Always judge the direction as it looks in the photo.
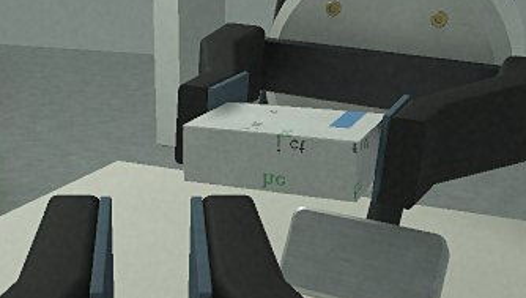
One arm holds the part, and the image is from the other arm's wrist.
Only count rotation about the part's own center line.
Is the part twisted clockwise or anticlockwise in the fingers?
anticlockwise
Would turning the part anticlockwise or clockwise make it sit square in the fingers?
clockwise
